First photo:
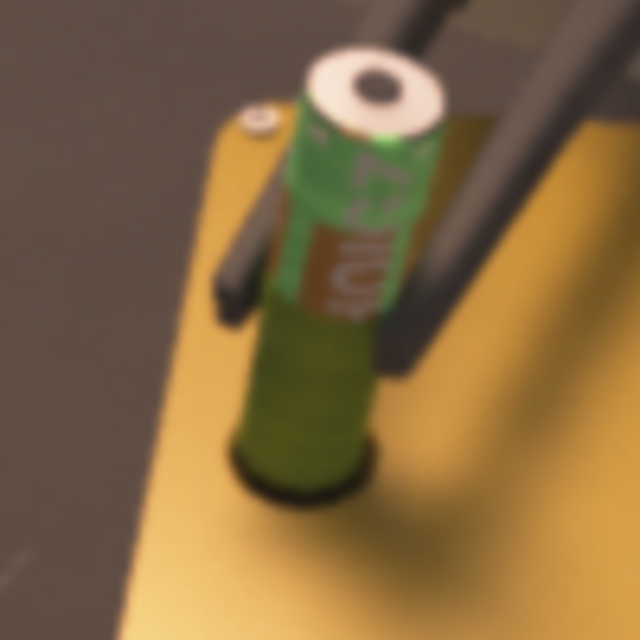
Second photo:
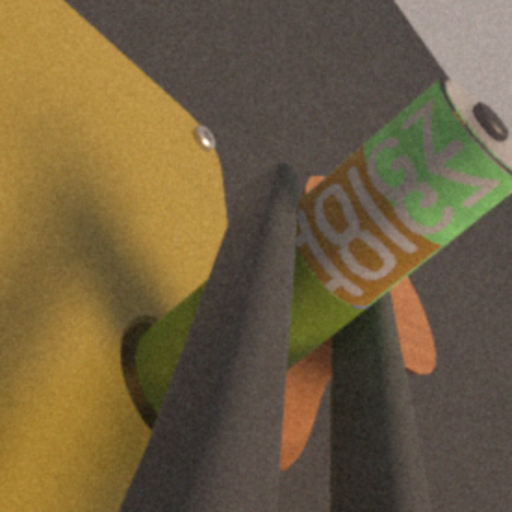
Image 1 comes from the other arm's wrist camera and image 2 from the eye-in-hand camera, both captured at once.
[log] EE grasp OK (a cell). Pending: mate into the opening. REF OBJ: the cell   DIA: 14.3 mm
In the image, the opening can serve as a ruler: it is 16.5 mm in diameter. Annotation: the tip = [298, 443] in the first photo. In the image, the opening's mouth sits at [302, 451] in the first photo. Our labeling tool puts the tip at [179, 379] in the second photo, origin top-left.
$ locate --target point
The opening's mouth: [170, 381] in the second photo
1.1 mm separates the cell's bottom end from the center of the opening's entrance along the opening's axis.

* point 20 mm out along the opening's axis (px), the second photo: [299, 295]
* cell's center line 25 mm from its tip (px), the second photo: [323, 260]
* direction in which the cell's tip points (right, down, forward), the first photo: [-0.19, 0.69, 0.70]
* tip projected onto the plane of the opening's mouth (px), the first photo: [298, 449]
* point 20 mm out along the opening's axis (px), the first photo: [301, 326]
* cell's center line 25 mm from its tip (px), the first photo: [334, 283]
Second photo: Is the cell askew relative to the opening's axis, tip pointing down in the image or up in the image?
down
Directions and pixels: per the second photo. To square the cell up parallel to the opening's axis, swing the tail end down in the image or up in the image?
down
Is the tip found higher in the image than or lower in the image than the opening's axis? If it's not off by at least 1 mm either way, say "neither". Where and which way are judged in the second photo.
neither
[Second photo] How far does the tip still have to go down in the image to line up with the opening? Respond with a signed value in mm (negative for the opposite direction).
-0.4
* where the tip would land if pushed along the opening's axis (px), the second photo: [172, 384]
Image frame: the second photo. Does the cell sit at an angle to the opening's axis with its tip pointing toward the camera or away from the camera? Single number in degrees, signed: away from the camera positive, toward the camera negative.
+7
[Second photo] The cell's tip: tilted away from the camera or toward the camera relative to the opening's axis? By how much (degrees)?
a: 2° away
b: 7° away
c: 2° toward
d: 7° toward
b
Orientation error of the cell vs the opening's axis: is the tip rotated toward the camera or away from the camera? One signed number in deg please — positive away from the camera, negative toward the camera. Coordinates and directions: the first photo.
-1
